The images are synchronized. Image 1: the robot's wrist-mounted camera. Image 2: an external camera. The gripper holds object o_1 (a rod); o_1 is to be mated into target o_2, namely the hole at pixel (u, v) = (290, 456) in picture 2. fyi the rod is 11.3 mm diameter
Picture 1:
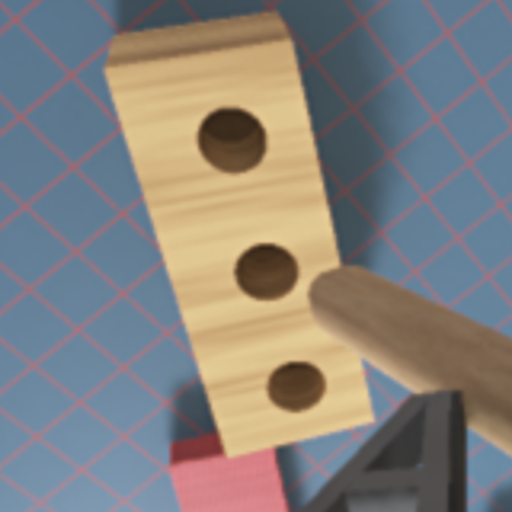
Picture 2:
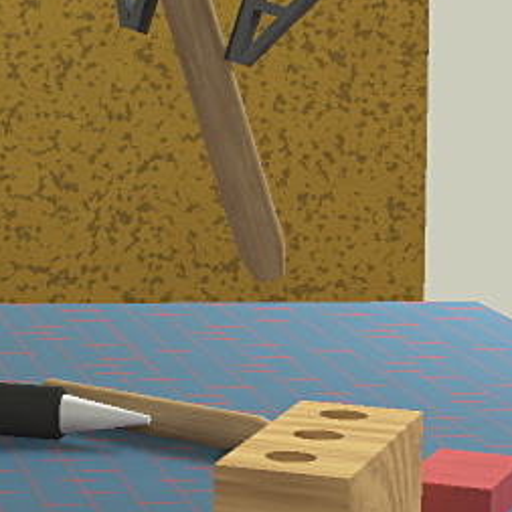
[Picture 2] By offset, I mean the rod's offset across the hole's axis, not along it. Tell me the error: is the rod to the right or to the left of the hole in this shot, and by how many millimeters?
To the left, 5.3 millimeters
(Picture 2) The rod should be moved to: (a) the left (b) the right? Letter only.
b
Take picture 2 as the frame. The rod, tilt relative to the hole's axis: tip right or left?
right
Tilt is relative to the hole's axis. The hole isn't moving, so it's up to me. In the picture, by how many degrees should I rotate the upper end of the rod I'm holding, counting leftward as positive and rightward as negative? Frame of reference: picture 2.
-17°
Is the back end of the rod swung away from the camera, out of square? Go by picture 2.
No
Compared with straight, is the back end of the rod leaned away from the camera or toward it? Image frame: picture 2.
Toward the camera
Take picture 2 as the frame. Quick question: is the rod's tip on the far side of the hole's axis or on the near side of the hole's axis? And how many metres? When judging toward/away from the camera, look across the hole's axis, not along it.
far side, 0.0171 m
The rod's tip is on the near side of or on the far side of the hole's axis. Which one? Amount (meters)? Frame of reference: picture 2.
far side, 0.0171 m
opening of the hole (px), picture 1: (232, 140)
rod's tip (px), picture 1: (330, 293)
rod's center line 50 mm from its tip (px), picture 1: (491, 383)
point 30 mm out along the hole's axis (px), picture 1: (241, 193)
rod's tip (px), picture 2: (270, 277)
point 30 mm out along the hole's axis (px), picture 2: (292, 327)
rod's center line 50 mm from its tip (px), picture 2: (209, 75)
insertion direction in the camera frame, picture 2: [-0.01, 1.00, 0.05]
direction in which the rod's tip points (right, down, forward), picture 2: [0.30, 0.95, 0.05]
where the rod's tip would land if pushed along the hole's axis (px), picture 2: (267, 439)
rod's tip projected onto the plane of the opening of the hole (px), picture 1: (304, 211)
